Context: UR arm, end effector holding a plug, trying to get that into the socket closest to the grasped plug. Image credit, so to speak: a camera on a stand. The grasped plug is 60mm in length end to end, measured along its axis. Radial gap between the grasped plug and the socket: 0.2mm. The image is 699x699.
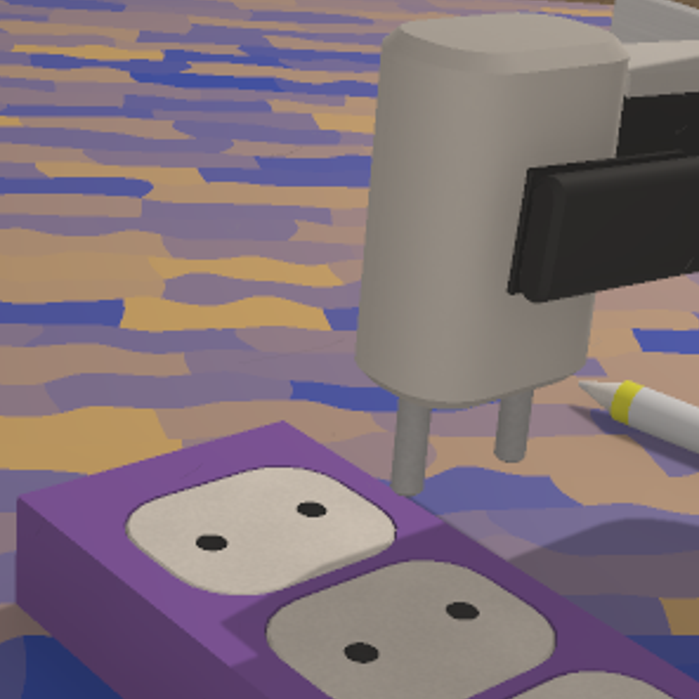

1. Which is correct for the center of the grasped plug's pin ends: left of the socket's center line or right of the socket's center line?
Right

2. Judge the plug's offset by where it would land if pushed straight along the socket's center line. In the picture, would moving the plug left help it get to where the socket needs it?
Yes

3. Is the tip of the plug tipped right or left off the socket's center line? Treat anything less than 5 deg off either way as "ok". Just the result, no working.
ok

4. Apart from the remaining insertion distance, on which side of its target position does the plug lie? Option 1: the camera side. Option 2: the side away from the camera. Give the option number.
2

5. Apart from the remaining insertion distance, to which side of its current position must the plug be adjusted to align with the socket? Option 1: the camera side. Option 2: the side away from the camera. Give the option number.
1
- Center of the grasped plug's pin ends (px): (459, 473)
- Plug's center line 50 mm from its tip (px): (500, 115)
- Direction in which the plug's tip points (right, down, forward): [-0.10, 0.92, 0.38]
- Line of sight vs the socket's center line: 57 deg
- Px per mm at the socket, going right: 7.2
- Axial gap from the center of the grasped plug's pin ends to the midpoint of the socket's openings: 23 mm
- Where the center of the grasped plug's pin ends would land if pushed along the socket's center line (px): (439, 620)
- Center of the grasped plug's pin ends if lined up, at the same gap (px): (432, 483)
